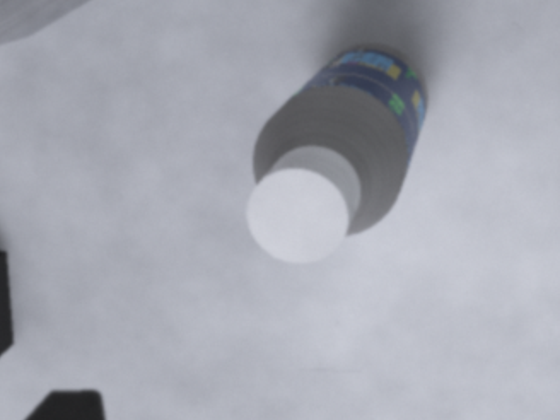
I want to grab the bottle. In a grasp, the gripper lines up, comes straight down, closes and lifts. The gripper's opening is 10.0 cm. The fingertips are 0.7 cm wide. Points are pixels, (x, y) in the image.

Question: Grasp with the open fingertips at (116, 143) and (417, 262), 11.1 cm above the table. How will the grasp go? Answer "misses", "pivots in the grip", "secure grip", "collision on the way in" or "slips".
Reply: slips
